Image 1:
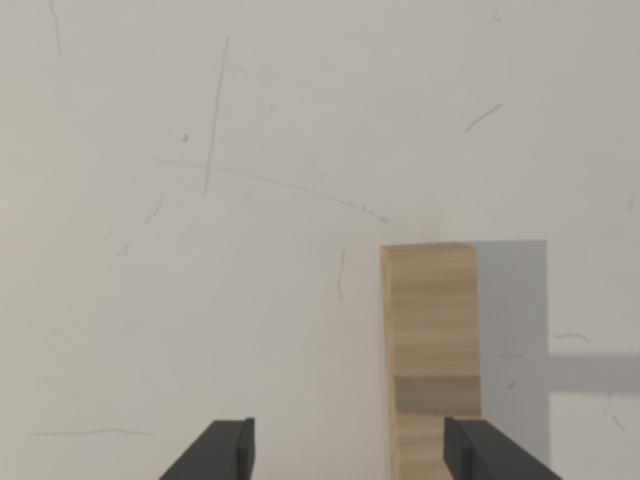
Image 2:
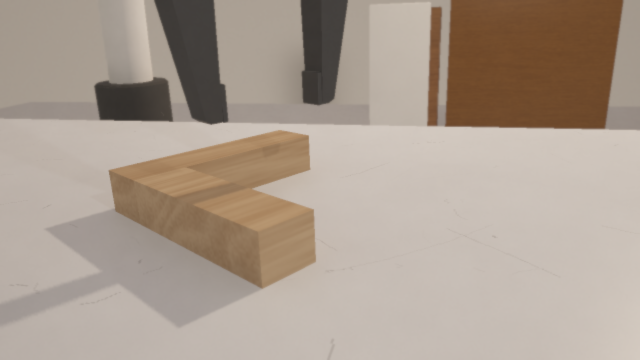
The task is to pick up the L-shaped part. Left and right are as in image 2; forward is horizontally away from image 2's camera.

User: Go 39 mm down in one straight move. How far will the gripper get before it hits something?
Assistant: About 30 mm
